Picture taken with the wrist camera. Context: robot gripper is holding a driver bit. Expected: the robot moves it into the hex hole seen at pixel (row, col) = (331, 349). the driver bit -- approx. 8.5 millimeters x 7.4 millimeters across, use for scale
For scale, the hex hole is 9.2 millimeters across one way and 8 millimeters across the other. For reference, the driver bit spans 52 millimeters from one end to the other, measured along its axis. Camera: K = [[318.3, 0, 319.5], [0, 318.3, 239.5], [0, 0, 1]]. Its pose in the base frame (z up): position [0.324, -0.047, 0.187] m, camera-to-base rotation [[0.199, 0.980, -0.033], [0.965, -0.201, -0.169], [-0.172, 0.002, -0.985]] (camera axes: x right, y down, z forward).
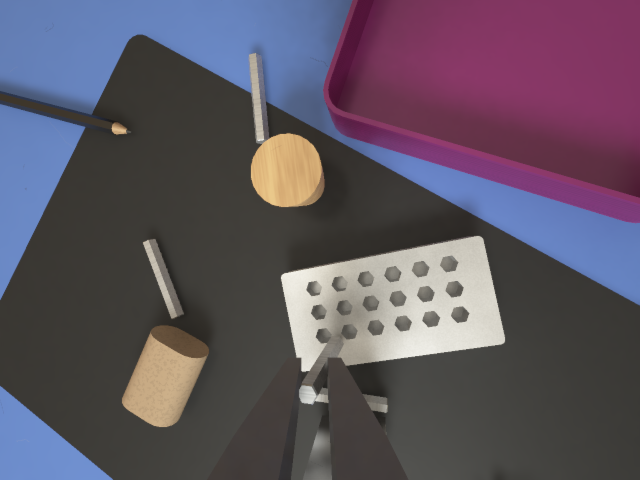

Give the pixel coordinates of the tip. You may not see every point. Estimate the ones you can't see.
(336,342)
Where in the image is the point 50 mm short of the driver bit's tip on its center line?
(308,391)
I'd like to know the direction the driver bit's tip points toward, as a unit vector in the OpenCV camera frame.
[0.25, -0.04, 0.97]
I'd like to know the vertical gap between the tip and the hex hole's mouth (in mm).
7 mm
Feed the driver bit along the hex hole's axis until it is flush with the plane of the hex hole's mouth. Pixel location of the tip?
(337,339)
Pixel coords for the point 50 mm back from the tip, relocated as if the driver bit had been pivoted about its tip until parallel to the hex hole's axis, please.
(319,386)
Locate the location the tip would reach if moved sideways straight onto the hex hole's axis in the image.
(348,335)
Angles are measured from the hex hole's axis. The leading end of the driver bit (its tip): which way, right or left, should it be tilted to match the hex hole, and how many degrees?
Left, 4°
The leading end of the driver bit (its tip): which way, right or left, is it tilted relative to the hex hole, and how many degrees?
Right, 4°
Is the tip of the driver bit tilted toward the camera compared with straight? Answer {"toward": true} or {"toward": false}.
{"toward": true}
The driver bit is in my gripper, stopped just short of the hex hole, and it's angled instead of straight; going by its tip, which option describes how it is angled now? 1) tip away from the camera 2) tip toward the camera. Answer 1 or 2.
2
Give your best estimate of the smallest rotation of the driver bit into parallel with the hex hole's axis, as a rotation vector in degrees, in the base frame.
[-5, -1, 0]
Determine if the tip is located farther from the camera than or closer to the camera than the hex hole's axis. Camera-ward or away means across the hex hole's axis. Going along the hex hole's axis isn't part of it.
Farther
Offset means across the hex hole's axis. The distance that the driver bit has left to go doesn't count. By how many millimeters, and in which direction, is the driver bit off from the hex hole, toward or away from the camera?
6 mm away from the camera
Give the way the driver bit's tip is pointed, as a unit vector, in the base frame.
[-0.03, 0.09, -1.00]
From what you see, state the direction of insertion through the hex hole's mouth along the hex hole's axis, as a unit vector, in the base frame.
[0.00, 0.00, -1.00]
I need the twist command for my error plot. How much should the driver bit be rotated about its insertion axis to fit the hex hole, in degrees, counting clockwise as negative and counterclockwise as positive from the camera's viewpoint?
12°
